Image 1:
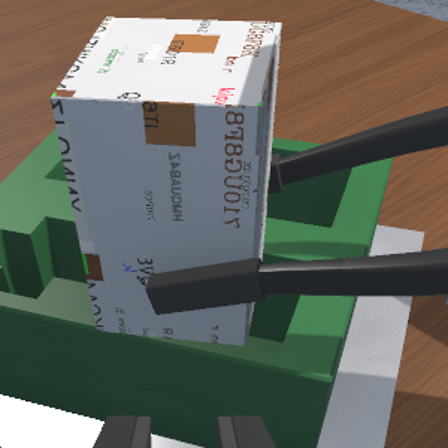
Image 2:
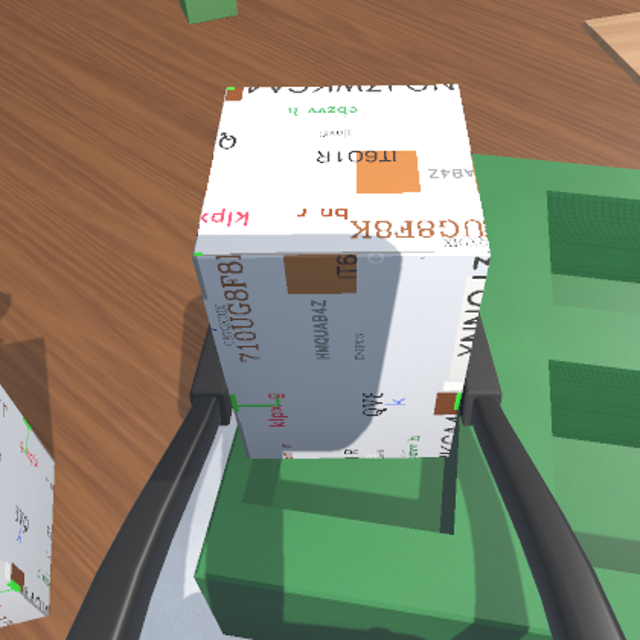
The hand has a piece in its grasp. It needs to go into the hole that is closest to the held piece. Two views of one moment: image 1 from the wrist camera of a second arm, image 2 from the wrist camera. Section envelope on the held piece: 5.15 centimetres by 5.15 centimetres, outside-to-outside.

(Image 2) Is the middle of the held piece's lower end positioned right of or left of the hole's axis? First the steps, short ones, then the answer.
Bottom at (347,373), hole at (360,423)
Gap along the axis ≈ 1.5 mm
Pushed straight in, it lands at (347,376)
Its miss has a component of 14.2 px left
Scale that way ≈ 3.63 px/mm
Offset = 14.2 / 3.63 = 3.9 mm
So: Left

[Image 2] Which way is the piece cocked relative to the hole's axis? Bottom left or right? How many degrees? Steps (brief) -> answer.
Bottom at (347,373)
50 mm back along its center line: (344,251)
If it were straight, that would be at (347,251)
The difference has a component of 3.7 px left
At about 4.43 px/mm, that's 3.7 / 4.43 = 0.8 mm
Its rear end leans asin(0.8 / 50) = 1° that way, so its bottom points right
So: 1° right

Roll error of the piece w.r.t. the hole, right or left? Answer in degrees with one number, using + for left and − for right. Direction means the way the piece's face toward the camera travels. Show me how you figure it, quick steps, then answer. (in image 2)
Across its bottom, its midline runs from (255,374) to (439,372)
Matched to the hole, that would run from (258,362) to (439,384)
So it's rolled about 9° right
So: -9

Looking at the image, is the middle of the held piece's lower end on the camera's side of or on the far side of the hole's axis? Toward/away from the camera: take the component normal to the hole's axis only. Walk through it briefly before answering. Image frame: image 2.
Image 2: bottom at (347,373), hole at (360,423)
Image 1: bottom at (184,290), hole at (226,291)
Let g be the gap along the axis, d the offset away from image 2's camera, and s the offset to the right in image 2
s ≈ -3.9 mm
In image 2 it looks 13.5 mm out along the axis: 0.48 g + 0.88 d + 0.02 s = 13.5
In image 1 it looks 0.1 mm out along the axis: 0.79 g + 0.09 d + 0.61 s = 0.1
Solving: g = 1.5 mm, d = 14.6 mm
So: Far side
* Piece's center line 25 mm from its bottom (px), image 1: (181,229)
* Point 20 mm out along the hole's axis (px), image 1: (227,243)
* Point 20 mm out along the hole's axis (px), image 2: (362,383)
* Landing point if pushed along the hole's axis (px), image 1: (184,293)
